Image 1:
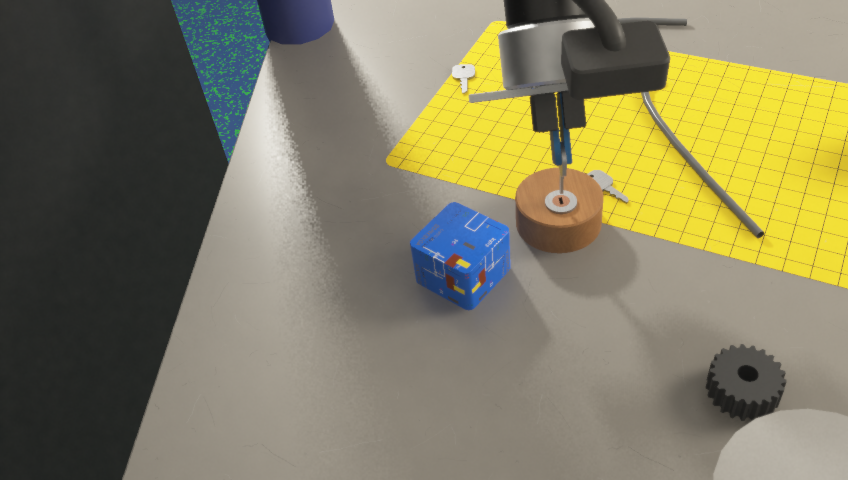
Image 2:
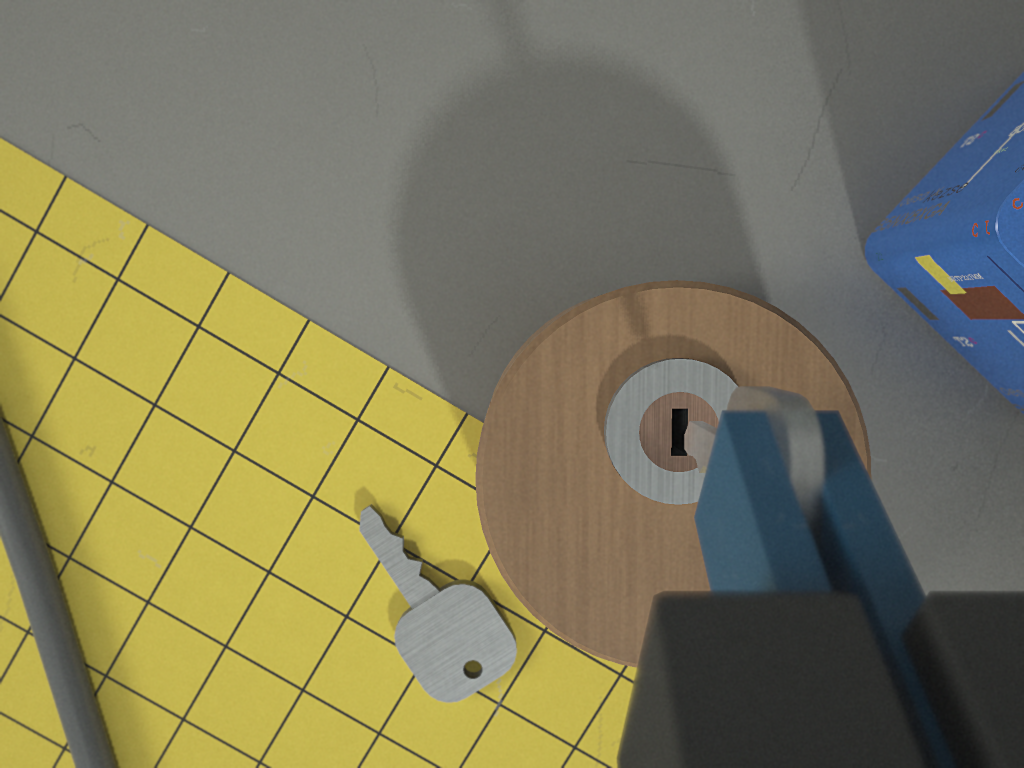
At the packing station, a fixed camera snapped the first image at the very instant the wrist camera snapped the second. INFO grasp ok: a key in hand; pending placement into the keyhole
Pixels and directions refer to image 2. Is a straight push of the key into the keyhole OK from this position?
Yes. It's lined up and straight, so slide it straight in.
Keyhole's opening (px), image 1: (561, 200)
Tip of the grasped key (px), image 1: (561, 193)
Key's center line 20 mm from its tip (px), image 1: (561, 172)
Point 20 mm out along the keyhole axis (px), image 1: (561, 180)
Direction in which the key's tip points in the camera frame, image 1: [0.10, 0.69, 0.72]
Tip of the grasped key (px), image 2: (690, 441)
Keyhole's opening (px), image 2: (679, 432)
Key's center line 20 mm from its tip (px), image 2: (729, 467)
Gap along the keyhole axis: 7.7 mm
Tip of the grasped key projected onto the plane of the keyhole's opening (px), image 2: (679, 434)
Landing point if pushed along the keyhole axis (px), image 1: (560, 200)
